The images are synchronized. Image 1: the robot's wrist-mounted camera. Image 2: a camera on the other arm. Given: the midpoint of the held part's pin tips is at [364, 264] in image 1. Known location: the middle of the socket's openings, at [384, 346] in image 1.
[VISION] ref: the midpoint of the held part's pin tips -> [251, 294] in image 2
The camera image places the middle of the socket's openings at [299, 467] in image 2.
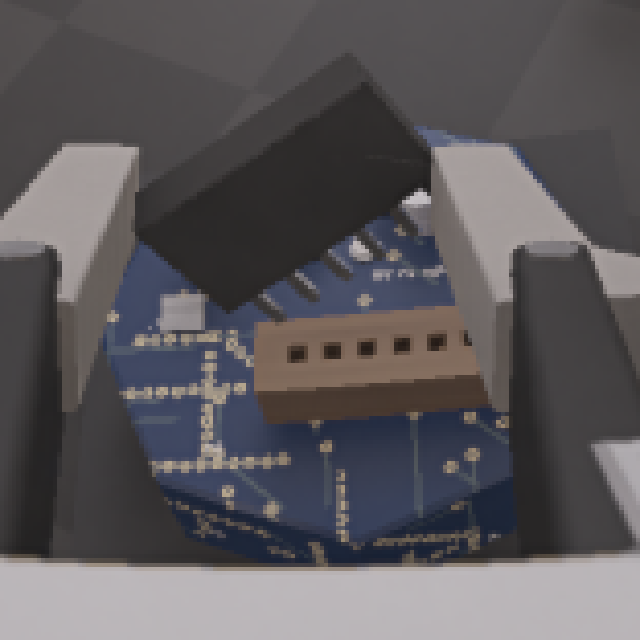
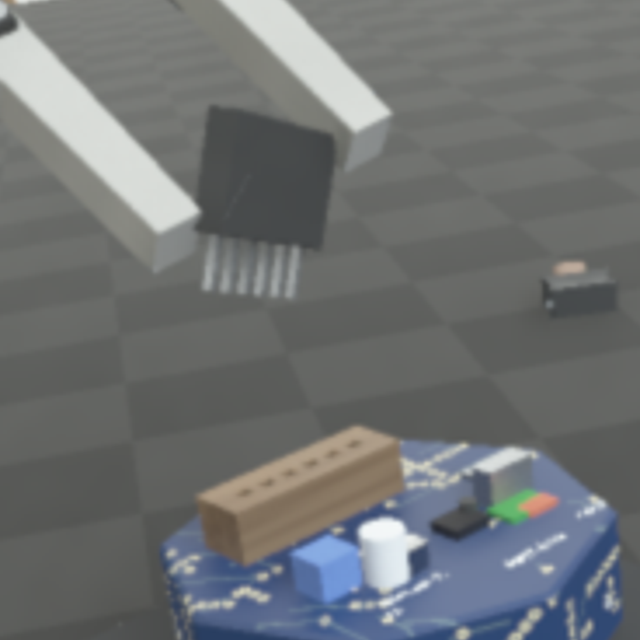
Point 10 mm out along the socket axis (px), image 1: [377, 311]
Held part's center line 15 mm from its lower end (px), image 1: [304, 206]
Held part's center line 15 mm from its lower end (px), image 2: [264, 206]
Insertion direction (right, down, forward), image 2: [0.14, 0.88, 0.44]
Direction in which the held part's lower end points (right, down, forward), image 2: [-0.15, 0.96, 0.22]
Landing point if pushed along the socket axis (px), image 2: [277, 460]
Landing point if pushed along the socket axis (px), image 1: [387, 383]
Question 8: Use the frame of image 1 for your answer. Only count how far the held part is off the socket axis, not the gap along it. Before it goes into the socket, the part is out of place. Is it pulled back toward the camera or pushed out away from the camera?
Pulled back
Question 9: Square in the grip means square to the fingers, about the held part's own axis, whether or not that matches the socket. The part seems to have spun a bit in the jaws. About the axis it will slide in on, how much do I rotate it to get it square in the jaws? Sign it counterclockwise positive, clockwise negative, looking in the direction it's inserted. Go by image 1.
-19°
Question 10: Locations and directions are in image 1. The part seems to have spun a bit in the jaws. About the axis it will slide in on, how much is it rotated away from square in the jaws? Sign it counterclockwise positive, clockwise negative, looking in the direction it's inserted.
19°
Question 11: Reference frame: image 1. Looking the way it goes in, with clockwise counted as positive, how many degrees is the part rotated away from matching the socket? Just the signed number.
-19
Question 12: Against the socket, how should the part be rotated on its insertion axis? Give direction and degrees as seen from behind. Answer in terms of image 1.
Clockwise 19°
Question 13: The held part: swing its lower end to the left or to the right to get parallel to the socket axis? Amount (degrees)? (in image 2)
17° right
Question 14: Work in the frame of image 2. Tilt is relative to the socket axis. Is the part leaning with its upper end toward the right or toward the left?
Its upper end is leaning toward the right.
